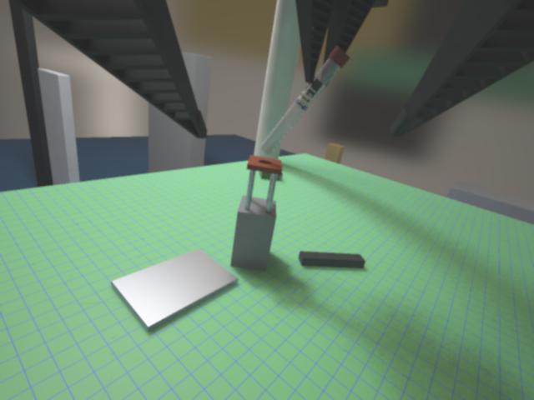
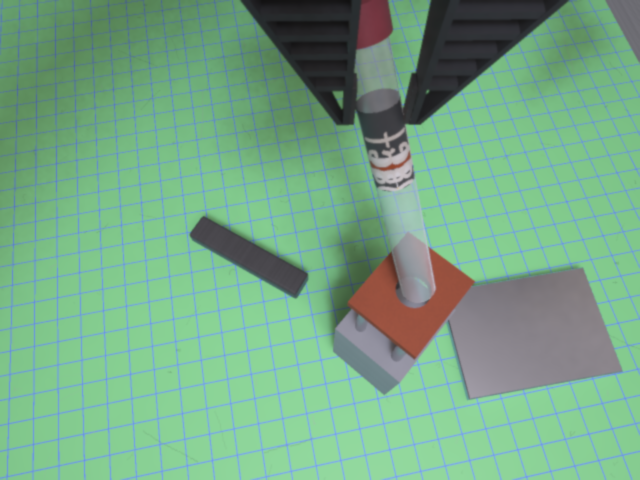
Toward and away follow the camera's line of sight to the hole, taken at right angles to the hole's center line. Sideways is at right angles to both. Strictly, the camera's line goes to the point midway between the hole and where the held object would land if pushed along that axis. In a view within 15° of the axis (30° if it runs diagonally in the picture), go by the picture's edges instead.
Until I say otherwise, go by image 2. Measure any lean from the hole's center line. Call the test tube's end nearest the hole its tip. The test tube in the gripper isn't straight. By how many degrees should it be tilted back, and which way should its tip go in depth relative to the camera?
13°, tip away from the camera
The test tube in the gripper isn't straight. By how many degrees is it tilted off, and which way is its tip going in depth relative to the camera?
13°, tip toward the camera
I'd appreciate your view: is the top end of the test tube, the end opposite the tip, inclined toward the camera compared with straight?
No
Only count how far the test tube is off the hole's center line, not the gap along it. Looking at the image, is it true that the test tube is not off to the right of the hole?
No
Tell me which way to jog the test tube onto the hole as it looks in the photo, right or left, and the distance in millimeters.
Left, 2 millimeters
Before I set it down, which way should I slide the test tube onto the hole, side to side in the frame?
Left
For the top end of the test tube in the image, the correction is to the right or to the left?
right
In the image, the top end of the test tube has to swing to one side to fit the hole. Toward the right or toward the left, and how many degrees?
Toward the right, 27°
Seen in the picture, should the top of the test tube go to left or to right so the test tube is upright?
right
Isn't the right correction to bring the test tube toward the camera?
No
